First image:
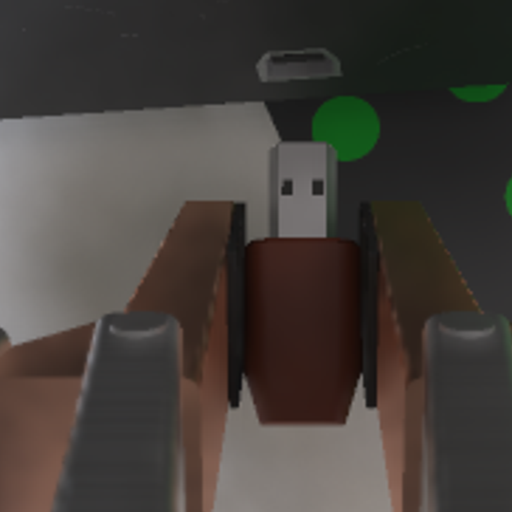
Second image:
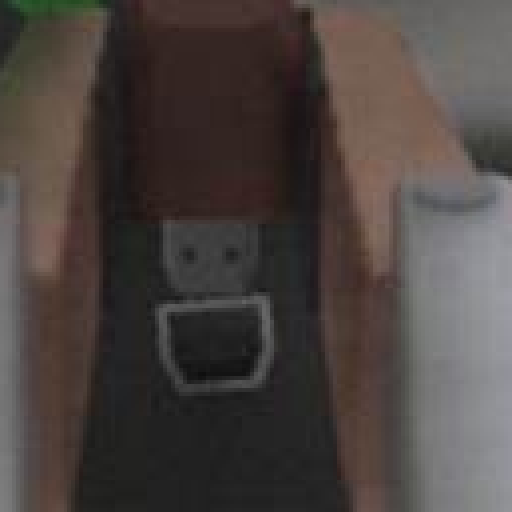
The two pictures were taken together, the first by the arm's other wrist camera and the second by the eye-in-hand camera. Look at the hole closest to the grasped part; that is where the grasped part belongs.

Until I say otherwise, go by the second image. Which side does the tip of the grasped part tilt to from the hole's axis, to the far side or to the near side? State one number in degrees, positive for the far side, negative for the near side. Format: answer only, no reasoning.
0

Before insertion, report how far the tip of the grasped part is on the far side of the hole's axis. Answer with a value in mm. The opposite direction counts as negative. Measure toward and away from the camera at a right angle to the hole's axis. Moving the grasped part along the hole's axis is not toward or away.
1.6

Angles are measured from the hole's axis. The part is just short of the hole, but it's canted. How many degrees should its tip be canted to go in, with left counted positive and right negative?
-3°

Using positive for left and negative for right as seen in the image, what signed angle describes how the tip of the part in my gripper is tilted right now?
3°
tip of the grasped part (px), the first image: (302, 149)
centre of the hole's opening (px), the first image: (298, 65)
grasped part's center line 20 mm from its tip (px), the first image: (302, 314)
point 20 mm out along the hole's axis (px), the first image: (305, 225)
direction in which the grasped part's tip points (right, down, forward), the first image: [0.00, -0.97, 0.24]
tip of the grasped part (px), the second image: (210, 260)
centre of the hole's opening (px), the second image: (216, 344)
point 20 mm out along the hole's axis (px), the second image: (205, 203)
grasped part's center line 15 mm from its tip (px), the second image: (210, 145)
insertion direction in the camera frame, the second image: [0.05, 0.70, 0.71]
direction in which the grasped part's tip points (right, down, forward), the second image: [0.00, 0.70, 0.71]
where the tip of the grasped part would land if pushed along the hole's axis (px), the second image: (215, 329)
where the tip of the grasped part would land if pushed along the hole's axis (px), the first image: (298, 69)

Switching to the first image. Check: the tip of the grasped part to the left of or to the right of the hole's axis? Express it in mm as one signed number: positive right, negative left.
0.0

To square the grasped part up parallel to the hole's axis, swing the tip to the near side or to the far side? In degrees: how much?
0 deg

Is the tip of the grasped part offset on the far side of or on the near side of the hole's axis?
far side

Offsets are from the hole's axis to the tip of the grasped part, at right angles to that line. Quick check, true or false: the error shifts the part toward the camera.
False
